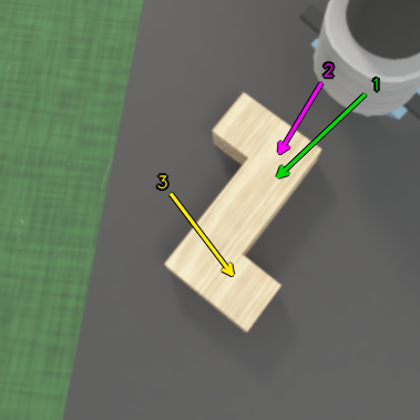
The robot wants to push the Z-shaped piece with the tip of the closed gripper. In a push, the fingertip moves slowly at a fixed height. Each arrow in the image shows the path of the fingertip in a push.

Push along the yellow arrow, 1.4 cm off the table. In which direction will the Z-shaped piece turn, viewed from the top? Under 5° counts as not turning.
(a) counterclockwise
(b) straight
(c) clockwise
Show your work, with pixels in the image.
The push goes from [171, 194] to [231, 274].
In the image, it goes mostly down.
The center of mass is at [244, 209].
The push's line passes left of the center of mass.
Pushing down, left of the center of mass, turns it counterclockwise.
Answer: a
